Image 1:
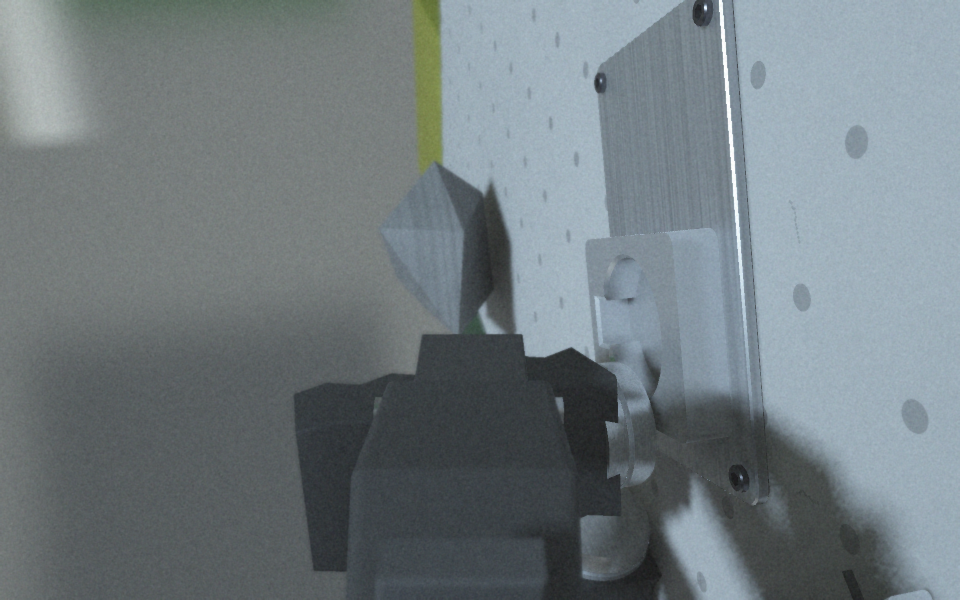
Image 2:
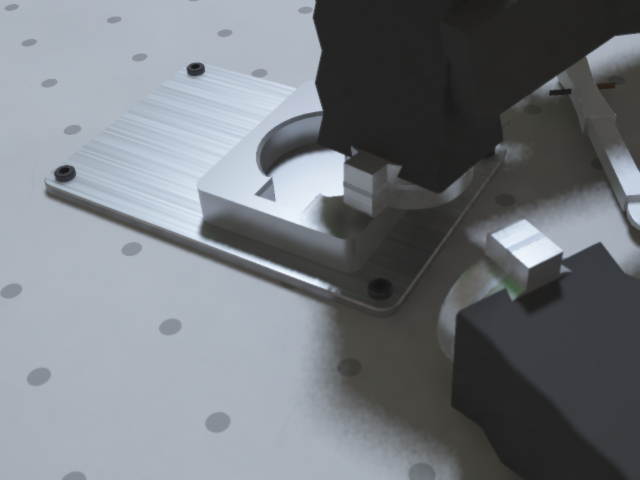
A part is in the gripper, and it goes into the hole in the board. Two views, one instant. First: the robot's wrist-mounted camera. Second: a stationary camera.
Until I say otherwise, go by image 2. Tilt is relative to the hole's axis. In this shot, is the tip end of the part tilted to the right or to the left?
It's tilted to the left.

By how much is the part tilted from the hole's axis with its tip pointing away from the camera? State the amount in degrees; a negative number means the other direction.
-3

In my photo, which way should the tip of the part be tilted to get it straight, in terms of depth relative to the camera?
Away from the camera

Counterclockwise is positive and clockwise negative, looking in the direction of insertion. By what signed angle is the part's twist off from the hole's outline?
-8°

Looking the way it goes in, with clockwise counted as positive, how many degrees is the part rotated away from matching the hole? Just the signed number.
+8

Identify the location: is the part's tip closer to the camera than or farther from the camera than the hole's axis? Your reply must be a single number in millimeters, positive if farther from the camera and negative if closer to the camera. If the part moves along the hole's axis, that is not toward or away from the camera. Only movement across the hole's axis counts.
-12.6

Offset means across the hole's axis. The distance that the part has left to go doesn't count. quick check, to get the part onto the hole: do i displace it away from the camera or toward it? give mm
away from the camera, 12.6 mm
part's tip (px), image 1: (628,421)
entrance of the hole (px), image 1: (629,328)
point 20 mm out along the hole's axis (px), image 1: (550,338)
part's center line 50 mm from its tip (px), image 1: (431,455)
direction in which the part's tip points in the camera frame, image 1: [0.96, -0.12, 0.24]
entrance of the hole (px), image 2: (328,150)
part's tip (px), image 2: (408,173)
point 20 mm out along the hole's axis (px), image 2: (323,82)
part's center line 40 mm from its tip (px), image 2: (415,16)
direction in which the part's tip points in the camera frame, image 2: [0.03, 0.78, 0.63]
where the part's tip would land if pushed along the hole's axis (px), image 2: (408,178)
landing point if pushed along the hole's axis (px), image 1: (635,420)
